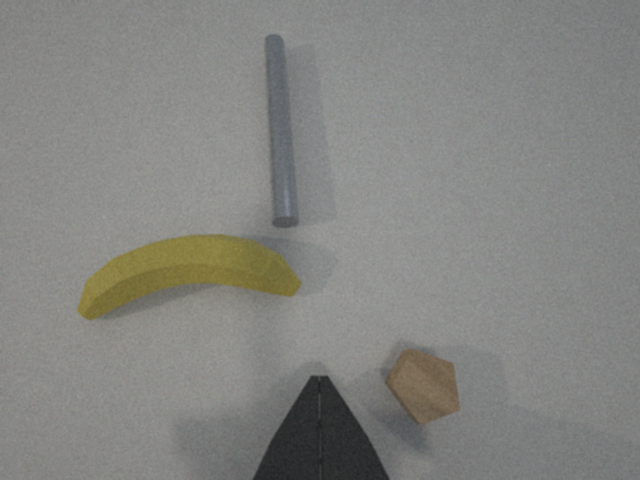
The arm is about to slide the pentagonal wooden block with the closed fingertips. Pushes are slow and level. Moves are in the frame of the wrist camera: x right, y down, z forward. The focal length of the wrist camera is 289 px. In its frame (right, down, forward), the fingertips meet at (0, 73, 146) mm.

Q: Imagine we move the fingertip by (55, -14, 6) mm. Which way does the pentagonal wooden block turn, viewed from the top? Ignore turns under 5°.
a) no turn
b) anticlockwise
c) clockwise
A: c

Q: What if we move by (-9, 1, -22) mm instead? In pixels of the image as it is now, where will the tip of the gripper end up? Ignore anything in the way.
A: (298, 411)
